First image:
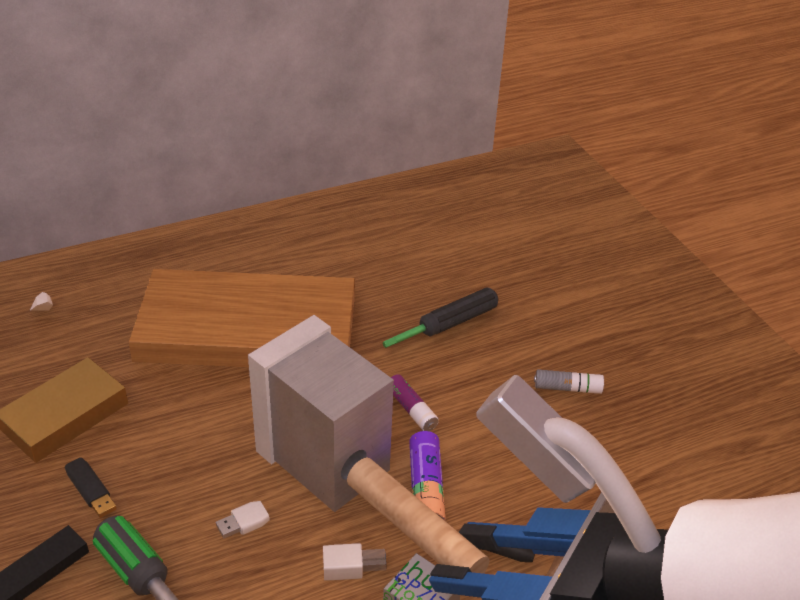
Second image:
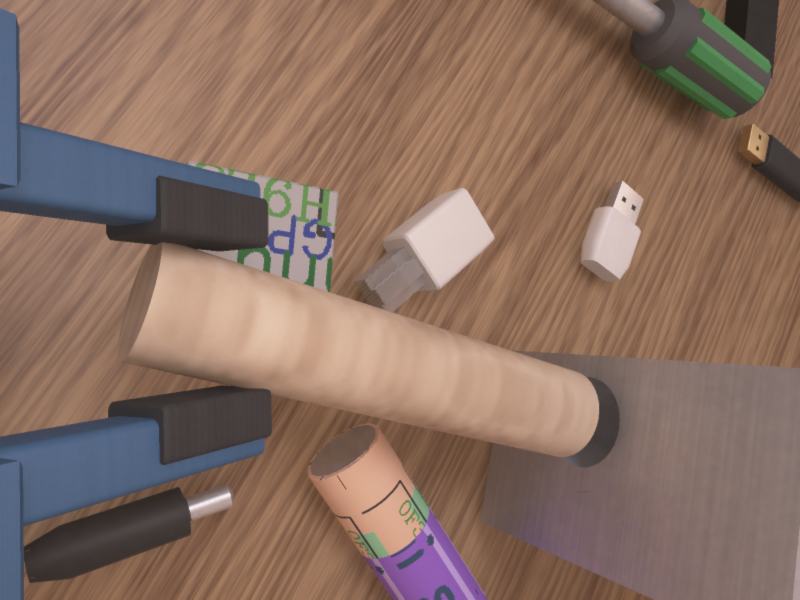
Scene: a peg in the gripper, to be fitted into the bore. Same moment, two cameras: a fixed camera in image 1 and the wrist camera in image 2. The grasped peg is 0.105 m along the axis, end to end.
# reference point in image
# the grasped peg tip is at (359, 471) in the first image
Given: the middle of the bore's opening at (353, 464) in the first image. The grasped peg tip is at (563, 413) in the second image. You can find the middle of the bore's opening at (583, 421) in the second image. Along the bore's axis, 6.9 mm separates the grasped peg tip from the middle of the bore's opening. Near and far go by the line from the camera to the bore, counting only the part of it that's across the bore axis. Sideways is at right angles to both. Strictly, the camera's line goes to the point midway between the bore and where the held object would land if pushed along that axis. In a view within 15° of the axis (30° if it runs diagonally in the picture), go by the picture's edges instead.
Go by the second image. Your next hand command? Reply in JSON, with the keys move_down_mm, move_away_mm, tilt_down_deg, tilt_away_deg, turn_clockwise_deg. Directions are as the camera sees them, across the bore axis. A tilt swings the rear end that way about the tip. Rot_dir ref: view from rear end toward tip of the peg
{"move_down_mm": 1.1, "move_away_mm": -0.3, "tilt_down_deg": 3, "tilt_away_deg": 2, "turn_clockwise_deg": 0}
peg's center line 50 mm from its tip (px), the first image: (412, 517)
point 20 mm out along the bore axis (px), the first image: (375, 482)
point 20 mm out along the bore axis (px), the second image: (524, 410)
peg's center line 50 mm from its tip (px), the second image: (402, 369)
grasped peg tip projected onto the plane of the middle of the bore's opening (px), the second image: (583, 416)
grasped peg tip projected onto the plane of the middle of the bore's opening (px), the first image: (352, 465)
